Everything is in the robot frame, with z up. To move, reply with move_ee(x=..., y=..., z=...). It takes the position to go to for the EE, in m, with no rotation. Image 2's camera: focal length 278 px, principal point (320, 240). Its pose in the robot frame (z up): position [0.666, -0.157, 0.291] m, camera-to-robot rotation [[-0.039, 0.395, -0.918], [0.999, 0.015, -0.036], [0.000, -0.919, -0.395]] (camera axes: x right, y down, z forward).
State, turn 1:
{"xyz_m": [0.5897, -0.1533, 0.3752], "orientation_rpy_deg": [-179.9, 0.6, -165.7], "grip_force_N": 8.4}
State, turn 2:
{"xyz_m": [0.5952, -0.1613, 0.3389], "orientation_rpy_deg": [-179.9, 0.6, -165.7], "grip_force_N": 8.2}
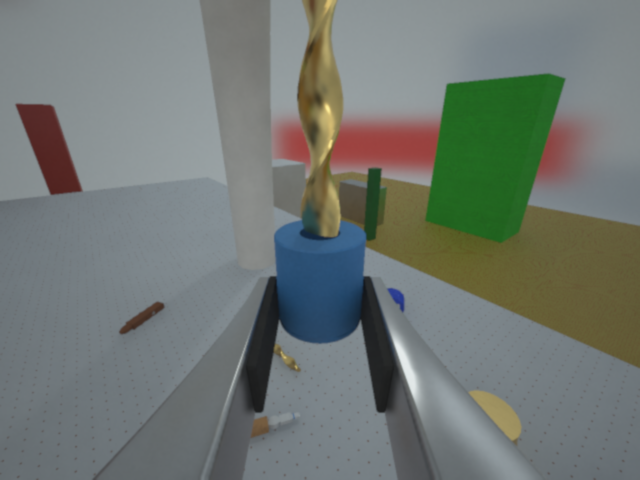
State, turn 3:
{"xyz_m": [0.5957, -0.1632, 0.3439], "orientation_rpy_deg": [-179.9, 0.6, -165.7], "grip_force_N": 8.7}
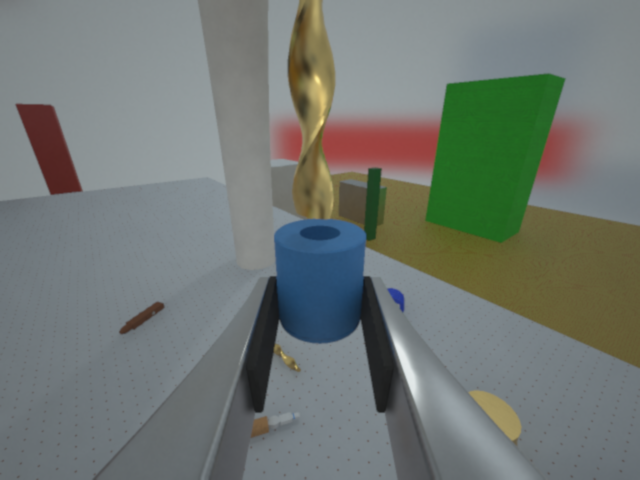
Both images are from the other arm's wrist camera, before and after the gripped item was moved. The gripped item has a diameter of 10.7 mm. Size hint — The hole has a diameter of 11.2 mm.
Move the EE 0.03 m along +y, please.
move_ee(x=0.5957, y=-0.1332, z=0.3439)
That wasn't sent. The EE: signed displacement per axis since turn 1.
[0.0060, -0.0099, -0.0313]
